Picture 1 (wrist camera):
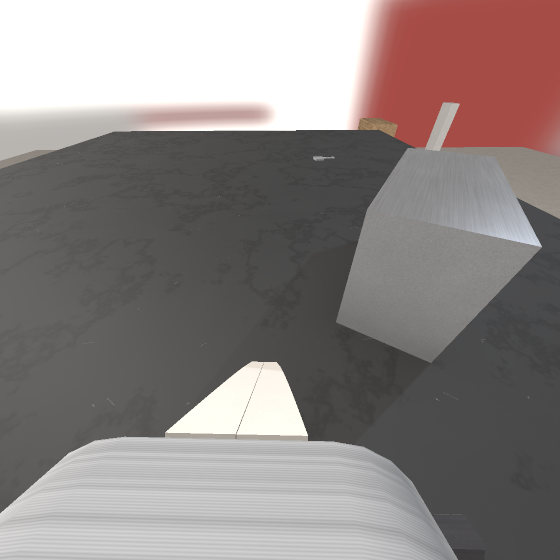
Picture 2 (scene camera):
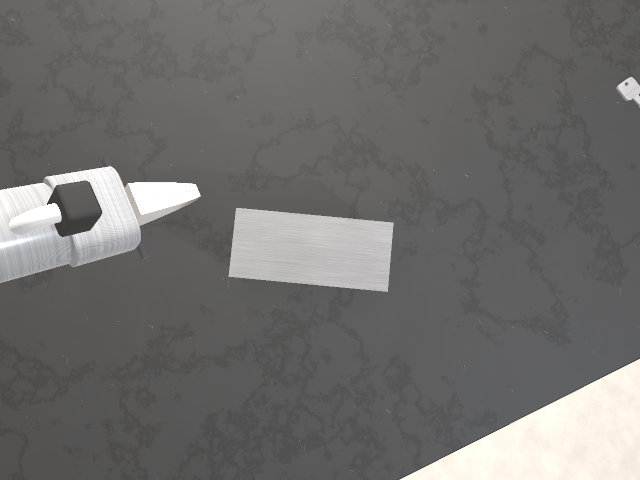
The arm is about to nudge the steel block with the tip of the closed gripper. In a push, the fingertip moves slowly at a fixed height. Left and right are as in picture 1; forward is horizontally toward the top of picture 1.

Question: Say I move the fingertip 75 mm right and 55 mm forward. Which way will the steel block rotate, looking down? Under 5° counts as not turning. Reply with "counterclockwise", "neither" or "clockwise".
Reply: neither

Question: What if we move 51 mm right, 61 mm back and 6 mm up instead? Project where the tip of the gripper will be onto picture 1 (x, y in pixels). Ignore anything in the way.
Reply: (410, 544)

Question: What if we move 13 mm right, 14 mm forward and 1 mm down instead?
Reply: (287, 348)

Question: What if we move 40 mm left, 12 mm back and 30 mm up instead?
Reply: (162, 366)
